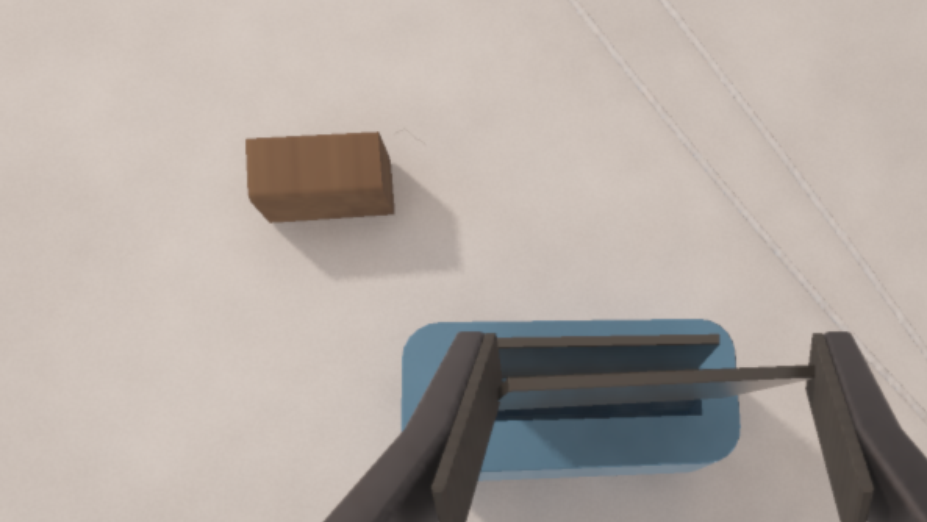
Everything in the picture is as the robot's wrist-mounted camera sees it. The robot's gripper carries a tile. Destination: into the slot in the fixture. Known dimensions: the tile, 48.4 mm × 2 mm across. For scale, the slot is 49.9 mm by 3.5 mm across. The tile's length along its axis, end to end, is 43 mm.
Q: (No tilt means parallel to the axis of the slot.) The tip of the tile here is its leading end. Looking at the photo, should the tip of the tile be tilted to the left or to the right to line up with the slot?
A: To the right.
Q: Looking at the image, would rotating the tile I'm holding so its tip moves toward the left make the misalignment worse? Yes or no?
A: Yes
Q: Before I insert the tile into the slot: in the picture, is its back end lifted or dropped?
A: Dropped
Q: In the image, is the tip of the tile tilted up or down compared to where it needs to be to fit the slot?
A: up
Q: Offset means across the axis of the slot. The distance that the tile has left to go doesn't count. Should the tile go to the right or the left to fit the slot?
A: It should go to the left.
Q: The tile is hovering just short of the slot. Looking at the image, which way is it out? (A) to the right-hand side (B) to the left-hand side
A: A
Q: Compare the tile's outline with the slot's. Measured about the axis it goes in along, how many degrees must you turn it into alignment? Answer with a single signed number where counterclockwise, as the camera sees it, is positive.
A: -2 degrees
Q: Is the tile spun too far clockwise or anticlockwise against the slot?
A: anticlockwise
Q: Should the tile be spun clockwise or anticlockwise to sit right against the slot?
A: clockwise
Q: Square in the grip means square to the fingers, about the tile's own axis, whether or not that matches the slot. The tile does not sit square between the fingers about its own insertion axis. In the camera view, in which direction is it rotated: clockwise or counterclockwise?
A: Counterclockwise
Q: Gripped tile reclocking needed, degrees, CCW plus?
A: -4°
